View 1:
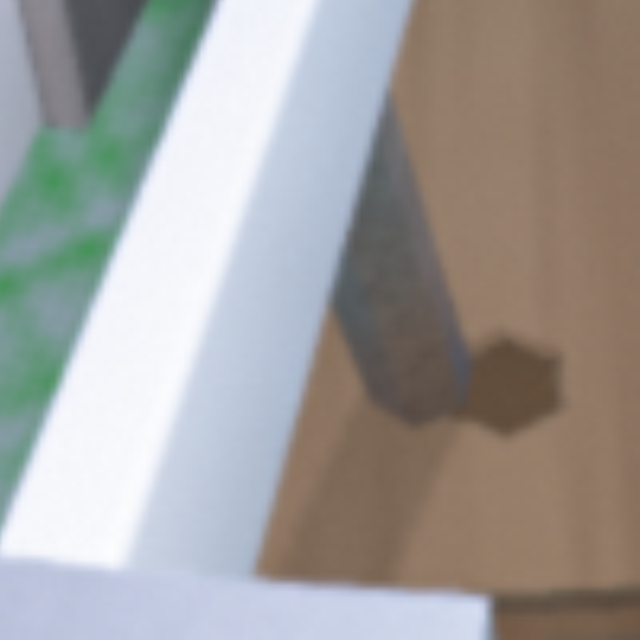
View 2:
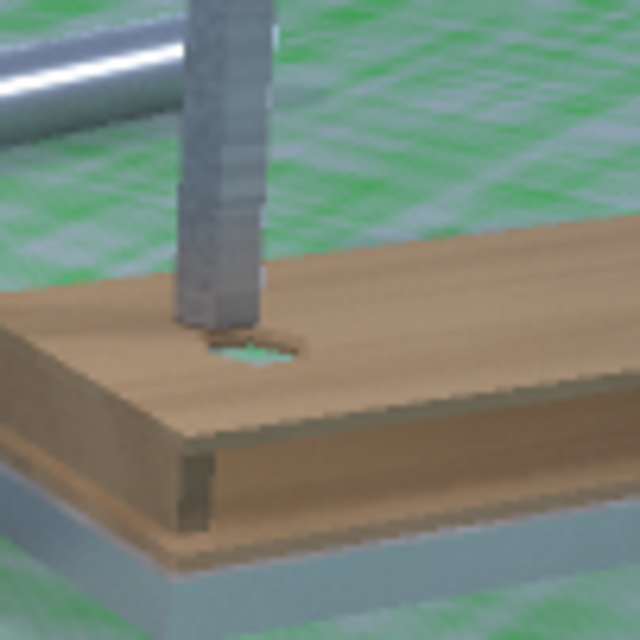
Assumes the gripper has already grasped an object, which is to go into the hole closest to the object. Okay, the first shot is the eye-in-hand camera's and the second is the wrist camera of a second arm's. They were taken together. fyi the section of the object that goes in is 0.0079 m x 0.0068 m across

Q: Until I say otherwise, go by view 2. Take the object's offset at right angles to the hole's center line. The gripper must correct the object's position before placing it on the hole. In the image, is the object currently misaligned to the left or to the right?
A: To the left
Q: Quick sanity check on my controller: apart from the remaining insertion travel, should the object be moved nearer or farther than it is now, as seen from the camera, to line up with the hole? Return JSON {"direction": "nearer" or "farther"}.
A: {"direction": "nearer"}
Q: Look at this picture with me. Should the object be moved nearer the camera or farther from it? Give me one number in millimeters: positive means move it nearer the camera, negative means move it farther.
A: +5 mm
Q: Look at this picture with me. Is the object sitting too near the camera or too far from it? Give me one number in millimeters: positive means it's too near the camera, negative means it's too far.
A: -5 mm
